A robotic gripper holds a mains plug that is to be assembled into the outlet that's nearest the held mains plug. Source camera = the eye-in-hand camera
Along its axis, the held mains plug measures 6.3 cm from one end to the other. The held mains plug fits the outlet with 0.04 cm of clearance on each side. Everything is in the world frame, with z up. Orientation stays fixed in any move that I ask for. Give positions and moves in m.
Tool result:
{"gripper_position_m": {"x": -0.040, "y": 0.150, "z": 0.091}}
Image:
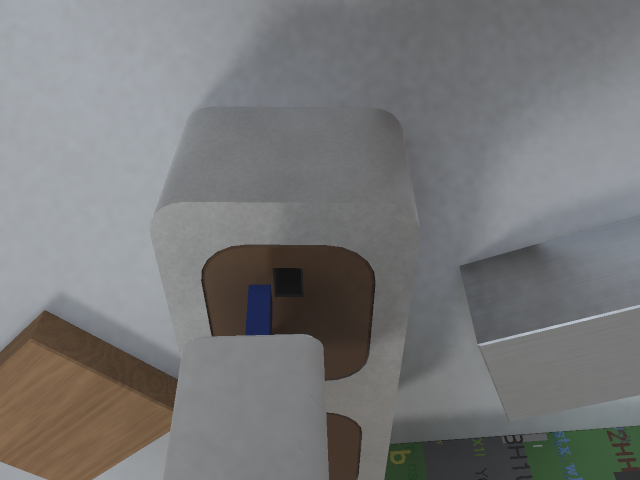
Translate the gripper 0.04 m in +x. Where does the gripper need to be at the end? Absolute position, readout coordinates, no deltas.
{"x": 0.000, "y": 0.150, "z": 0.091}

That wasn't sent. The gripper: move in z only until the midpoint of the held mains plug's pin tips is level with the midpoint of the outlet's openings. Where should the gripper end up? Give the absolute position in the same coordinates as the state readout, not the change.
{"x": -0.040, "y": 0.150, "z": 0.087}
